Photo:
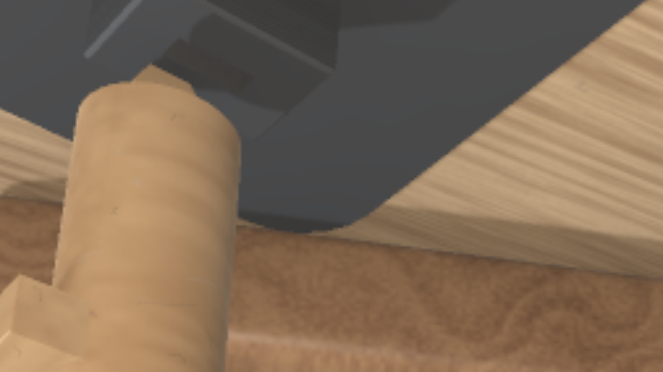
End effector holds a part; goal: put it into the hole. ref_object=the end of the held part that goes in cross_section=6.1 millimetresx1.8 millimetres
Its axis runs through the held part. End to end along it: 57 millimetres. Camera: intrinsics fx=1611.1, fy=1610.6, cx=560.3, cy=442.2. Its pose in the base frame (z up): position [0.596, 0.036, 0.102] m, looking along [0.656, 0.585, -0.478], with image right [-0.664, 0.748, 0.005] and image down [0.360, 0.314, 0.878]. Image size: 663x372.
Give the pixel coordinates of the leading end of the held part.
(167, 77)

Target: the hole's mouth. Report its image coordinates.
(209, 66)

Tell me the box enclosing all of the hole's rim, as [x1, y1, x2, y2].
[162, 37, 255, 94]

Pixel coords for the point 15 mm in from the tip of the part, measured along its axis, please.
(150, 224)

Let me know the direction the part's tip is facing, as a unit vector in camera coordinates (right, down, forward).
[-0.05, -0.85, 0.53]

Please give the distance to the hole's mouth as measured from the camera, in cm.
13.3 cm

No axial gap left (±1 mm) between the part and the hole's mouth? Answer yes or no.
Yes

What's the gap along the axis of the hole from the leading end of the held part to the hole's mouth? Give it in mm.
0 mm

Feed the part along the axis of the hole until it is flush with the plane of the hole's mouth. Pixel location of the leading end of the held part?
(167, 75)

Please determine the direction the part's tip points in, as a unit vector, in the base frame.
[0.07, 0.01, -1.00]

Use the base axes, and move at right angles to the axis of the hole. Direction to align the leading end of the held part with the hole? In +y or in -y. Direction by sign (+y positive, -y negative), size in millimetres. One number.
2

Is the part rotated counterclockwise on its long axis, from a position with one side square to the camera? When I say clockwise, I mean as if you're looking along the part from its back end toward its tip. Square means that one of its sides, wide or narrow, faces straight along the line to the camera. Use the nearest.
No

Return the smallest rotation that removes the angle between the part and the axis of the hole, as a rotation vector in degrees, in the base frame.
[0, 4, 0]

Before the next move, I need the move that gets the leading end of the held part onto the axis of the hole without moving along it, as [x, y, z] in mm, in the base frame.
[-3.1, 2.0, 0.0]

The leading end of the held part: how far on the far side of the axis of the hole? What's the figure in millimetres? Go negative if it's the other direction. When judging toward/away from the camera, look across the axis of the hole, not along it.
2

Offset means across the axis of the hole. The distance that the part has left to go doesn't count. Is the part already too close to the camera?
No

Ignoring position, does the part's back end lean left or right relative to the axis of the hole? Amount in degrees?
1 degree right

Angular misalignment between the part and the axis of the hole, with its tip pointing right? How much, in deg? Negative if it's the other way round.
-1

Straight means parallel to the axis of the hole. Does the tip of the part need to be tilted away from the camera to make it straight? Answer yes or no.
no
